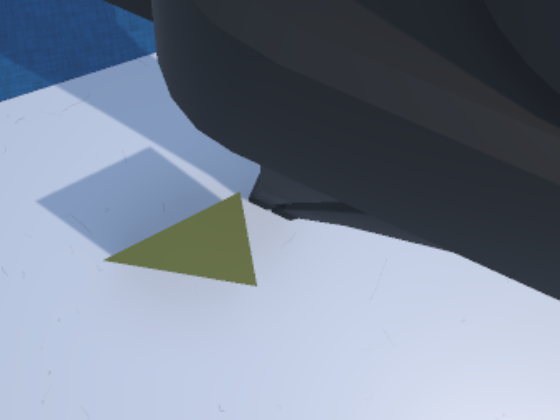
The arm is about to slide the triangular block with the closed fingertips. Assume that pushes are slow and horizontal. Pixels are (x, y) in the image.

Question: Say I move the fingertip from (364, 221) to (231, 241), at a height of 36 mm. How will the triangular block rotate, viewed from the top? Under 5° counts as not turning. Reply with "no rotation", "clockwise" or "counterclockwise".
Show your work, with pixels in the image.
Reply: In the image, it goes mostly left.
The center of mass is at (197, 246).
The push's line passes through the center of mass.
Pushing left, through the center of mass, slides it with almost no turn.
Answer: no rotation
